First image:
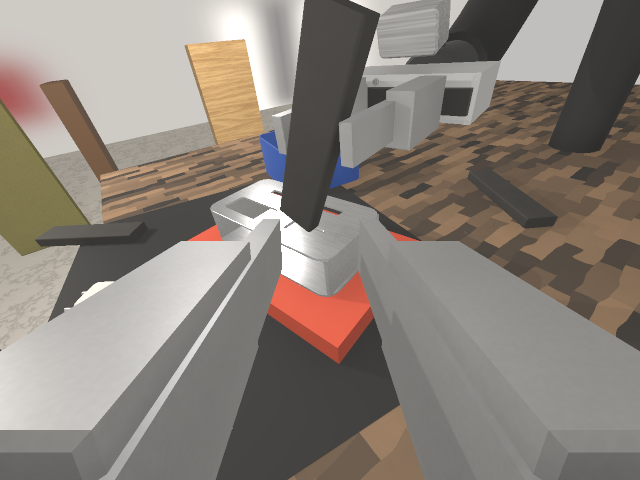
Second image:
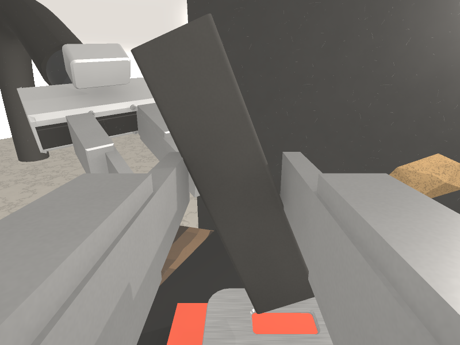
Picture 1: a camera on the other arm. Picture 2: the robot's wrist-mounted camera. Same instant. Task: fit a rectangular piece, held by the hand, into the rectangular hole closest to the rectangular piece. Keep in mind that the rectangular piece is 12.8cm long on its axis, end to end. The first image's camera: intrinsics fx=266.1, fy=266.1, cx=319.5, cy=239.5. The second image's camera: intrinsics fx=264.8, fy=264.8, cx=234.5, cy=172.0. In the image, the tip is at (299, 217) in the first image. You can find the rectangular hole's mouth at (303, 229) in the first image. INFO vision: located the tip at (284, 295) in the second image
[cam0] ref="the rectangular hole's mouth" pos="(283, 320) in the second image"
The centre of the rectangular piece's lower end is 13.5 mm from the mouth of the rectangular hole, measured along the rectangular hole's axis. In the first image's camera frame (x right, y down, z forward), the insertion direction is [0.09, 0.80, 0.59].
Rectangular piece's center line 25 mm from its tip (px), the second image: (267, 256)
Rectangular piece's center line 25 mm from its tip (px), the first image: (304, 192)
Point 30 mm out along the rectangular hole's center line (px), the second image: (287, 272)
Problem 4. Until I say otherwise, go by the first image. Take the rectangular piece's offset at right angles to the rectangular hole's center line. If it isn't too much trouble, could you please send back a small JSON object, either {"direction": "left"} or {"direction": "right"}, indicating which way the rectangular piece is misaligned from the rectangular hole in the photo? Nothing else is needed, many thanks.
{"direction": "left"}
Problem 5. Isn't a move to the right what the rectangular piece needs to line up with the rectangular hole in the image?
Yes
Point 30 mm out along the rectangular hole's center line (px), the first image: (298, 196)
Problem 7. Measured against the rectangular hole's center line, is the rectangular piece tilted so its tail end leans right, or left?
Right
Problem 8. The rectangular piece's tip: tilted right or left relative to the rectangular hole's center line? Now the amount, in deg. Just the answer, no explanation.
14° left
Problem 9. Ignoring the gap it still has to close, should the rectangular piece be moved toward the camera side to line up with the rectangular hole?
No
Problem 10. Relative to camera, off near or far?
Near
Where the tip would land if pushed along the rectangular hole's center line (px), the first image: (301, 231)
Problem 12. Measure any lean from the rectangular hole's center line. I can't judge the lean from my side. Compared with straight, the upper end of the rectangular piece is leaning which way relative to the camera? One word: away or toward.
toward
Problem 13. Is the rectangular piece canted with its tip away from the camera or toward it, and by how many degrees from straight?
Tip away from the camera, 17°
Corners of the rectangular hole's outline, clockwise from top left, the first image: (283, 227), (294, 220), (324, 231), (313, 240)
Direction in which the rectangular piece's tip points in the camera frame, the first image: [-0.20, 0.62, 0.76]
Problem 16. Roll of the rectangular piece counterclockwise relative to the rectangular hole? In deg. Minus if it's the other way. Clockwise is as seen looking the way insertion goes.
0
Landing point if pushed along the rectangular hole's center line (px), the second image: (282, 316)
